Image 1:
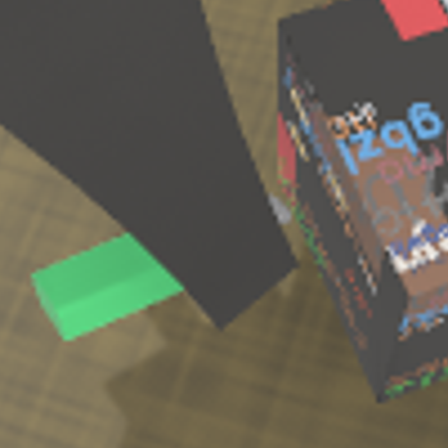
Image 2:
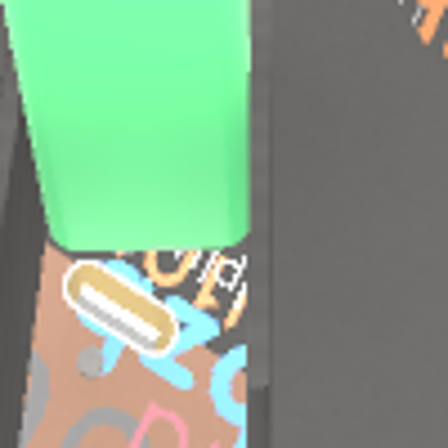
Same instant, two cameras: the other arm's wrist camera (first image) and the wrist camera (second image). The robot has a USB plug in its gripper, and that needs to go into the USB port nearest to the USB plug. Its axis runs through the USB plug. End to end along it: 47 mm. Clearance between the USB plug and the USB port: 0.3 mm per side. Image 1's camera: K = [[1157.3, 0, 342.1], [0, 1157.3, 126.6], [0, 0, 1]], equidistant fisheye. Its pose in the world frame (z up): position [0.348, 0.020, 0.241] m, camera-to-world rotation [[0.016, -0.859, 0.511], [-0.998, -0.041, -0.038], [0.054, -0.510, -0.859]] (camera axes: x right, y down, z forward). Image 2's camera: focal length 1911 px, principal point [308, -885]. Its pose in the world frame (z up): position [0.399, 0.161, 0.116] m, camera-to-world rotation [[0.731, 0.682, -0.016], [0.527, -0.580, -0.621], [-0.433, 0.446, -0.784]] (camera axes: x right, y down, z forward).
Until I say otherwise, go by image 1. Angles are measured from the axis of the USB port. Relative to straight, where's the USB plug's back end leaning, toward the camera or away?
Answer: It's leaning toward the camera.
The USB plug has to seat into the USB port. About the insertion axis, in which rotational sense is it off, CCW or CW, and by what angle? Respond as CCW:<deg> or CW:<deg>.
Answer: CCW:28
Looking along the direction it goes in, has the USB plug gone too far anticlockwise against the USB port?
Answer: Yes
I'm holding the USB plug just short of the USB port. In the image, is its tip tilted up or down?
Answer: Up
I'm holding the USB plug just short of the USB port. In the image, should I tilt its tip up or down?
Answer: Down
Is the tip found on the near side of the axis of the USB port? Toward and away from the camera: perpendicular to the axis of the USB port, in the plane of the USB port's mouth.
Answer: No
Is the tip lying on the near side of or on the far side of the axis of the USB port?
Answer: Far side
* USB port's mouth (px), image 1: [337, 189]
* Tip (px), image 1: [281, 206]
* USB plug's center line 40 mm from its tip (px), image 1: [86, 291]
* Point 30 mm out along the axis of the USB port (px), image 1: [185, 240]
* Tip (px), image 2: [157, 234]
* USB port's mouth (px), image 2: [120, 307]
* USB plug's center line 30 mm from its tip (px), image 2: [133, 31]
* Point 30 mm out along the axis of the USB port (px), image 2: [183, 104]
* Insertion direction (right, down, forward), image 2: [-0.19, 0.80, 0.56]
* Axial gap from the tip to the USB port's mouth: 11 mm
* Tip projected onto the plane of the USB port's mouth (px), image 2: [136, 301]
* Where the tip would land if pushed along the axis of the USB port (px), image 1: [335, 188]
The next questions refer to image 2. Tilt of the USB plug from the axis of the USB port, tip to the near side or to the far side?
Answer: Far side
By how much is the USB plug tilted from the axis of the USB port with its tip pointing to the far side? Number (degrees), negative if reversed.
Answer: 6
